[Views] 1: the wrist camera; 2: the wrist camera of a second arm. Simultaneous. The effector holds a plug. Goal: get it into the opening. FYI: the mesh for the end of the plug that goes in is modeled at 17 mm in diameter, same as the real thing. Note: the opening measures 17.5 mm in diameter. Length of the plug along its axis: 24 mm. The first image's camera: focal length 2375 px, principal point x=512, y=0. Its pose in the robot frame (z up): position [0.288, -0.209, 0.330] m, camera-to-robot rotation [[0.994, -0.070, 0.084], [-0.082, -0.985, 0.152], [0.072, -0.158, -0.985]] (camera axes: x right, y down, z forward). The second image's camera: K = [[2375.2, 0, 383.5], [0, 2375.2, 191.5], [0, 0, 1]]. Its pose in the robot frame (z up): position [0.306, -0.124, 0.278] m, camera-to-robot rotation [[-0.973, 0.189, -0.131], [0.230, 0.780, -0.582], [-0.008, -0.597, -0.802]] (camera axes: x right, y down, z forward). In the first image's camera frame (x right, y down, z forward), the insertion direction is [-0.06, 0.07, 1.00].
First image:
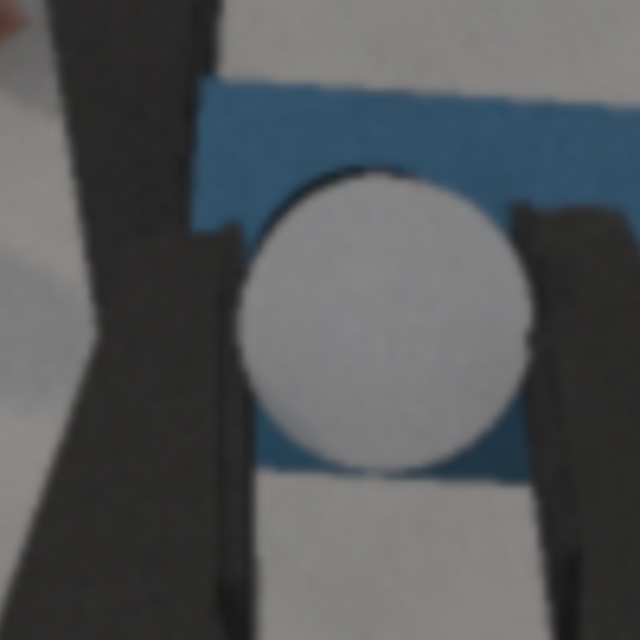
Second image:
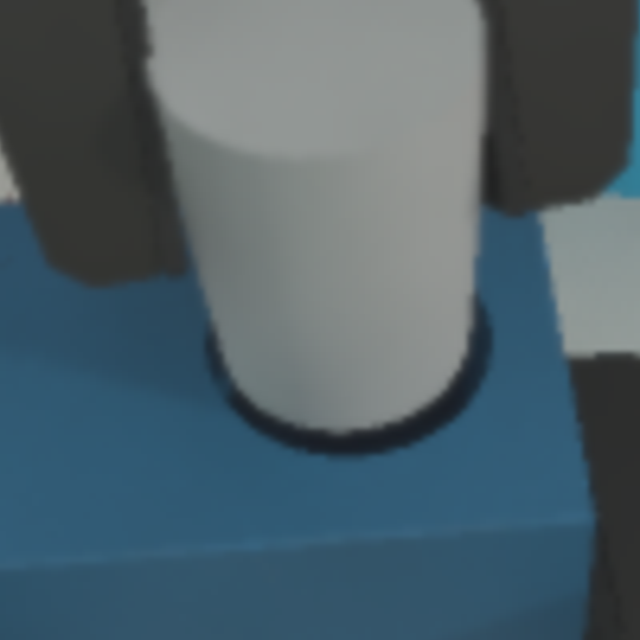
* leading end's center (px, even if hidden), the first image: x=370, y=286
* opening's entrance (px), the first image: x=367, y=286
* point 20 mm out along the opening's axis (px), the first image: x=368, y=301
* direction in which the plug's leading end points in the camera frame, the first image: [-0.10, 0.03, 0.99]
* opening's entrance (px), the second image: x=348, y=339
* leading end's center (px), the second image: x=345, y=333
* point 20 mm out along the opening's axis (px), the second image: x=341, y=113
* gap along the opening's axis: 0.6 mm
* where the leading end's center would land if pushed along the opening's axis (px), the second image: x=345, y=339
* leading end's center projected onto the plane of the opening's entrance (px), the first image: x=370, y=286

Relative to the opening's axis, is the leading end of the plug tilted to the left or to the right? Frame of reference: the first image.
left
